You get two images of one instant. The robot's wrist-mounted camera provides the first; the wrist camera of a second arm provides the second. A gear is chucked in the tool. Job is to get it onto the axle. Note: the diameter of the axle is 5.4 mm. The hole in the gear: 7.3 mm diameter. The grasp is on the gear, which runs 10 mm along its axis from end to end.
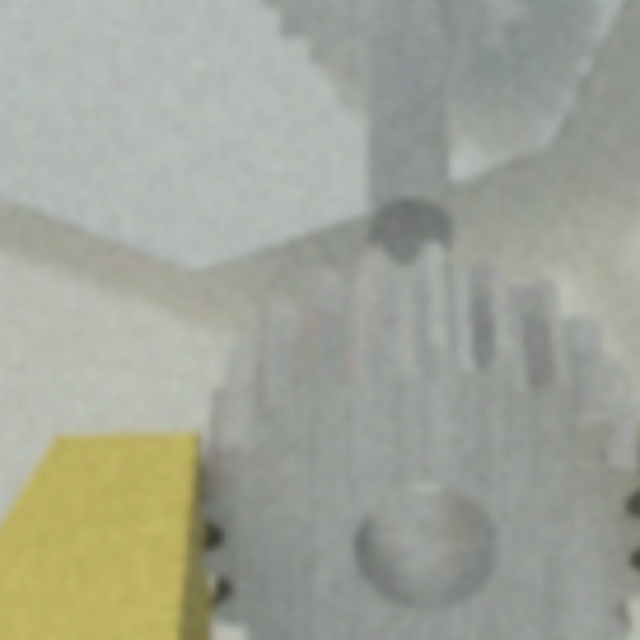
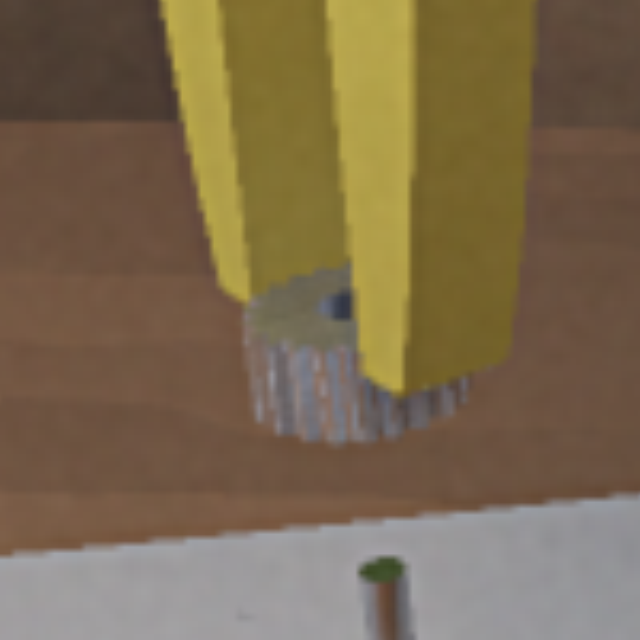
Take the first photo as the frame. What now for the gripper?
It's lined up and straight, so guide it straight on.
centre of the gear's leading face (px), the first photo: (422, 432)
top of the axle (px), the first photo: (410, 236)
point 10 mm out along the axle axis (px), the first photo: (413, 321)
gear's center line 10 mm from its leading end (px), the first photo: (426, 543)
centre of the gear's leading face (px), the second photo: (362, 394)
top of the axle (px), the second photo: (382, 569)
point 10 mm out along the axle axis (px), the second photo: (373, 490)
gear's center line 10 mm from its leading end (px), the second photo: (352, 308)
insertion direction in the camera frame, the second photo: [0.01, 0.90, 0.43]
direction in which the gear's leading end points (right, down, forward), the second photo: [0.02, 0.90, 0.44]
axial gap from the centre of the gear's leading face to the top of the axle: 21 mm
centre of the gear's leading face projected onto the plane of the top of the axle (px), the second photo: (382, 569)
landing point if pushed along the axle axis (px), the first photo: (413, 236)
